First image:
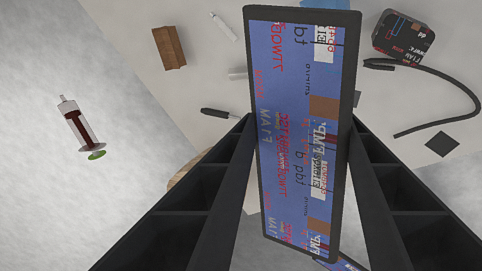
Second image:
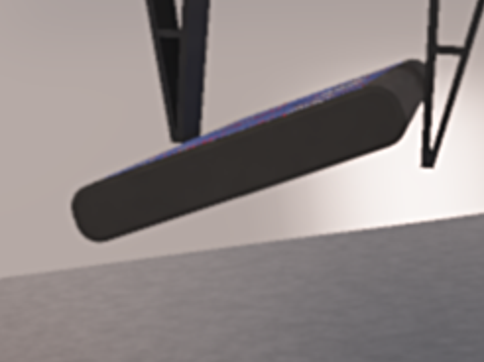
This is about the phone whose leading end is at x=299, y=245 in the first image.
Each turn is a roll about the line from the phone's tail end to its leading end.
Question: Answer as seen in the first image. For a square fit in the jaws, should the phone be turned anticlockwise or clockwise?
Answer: anticlockwise
